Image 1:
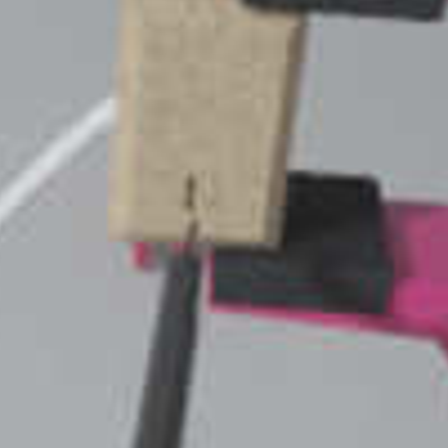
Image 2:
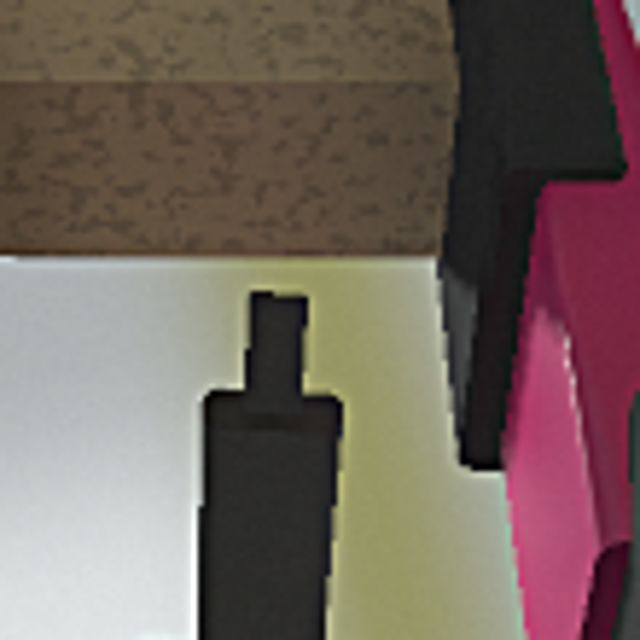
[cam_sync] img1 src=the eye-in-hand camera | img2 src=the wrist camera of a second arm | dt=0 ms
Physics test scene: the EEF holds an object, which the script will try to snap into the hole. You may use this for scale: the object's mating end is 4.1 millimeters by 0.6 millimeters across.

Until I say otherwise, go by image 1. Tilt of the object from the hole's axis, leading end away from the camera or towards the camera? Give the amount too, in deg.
1 degree away
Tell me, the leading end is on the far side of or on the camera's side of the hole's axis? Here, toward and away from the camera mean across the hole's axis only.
Camera's side
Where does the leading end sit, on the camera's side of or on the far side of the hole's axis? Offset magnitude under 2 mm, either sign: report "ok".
ok
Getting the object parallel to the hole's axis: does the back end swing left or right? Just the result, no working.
Right
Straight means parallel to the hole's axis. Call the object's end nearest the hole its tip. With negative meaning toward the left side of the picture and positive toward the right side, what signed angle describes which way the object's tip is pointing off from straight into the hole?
+5°
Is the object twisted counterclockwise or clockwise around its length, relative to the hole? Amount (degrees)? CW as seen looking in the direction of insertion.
Can't tell exactly from this view: somewhere between 22 degrees clockwise and 6 degrees counterclockwise. A closer look or another angle would help.
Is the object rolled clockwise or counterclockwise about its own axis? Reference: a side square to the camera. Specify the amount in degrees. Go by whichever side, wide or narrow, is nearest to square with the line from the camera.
Hard to tell from this view: probably between 11 degrees clockwise and 20 degrees counterclockwise. A closer look or another angle would help.
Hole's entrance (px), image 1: (190, 193)
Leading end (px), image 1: (193, 235)
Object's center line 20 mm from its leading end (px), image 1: (177, 334)
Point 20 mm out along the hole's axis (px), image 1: (193, 285)
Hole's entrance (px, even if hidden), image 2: (307, 159)
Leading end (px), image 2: (278, 295)
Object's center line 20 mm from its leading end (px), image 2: (269, 462)
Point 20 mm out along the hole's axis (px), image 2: (298, 369)
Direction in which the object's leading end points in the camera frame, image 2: [0.01, -0.70, -0.72]
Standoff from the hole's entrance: 12.6 mm
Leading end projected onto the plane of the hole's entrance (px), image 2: (283, 158)
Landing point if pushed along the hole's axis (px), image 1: (191, 180)
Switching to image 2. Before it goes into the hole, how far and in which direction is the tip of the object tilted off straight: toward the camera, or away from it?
6° toward the camera
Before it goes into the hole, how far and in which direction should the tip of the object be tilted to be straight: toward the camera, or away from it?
6° away from the camera
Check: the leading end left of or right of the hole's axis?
Left
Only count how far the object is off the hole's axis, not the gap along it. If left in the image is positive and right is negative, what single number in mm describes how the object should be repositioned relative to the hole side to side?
-1.6 mm
